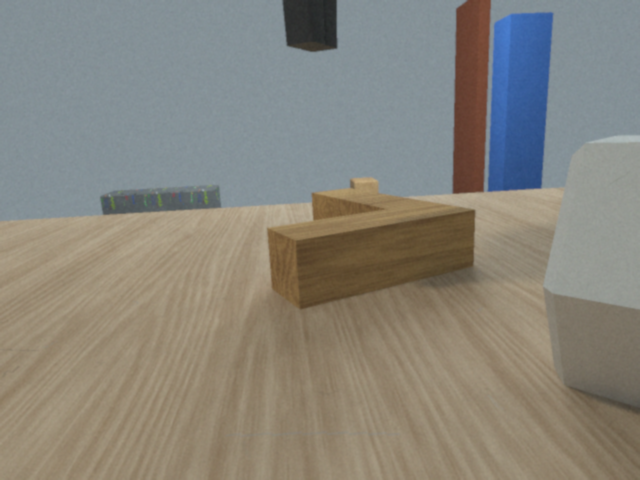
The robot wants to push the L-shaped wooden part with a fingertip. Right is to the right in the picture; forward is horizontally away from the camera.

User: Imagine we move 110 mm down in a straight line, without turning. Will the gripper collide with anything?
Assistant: Yes
